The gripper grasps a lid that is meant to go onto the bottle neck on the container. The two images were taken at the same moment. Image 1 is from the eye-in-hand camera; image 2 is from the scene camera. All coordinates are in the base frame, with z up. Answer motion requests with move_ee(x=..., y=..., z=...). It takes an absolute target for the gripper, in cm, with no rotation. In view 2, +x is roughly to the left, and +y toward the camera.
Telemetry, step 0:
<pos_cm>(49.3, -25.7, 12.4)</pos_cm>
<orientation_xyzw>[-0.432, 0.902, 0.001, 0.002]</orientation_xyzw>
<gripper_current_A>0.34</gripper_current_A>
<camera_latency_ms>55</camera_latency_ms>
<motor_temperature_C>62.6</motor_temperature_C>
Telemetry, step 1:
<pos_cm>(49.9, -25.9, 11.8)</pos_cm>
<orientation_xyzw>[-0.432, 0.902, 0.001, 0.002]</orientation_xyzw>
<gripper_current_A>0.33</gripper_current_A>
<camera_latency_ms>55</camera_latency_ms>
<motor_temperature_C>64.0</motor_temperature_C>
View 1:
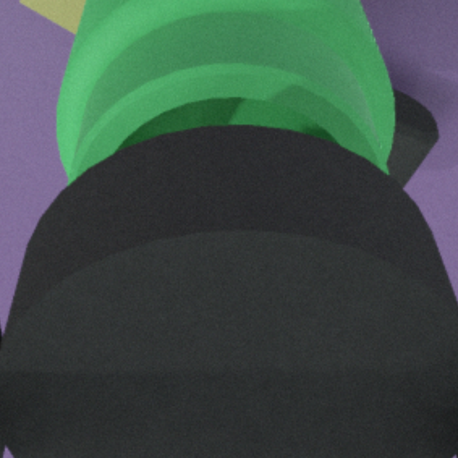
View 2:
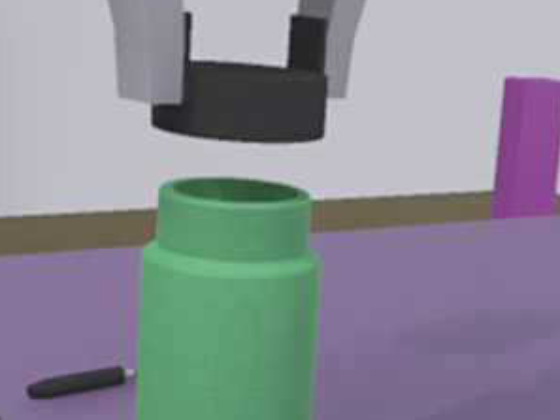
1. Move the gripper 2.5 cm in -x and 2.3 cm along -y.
move_ee(x=47.4, y=-28.2, z=11.8)
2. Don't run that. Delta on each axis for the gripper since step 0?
(0.6, -0.2, -0.6)
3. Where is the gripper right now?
(49.9, -25.9, 11.8)
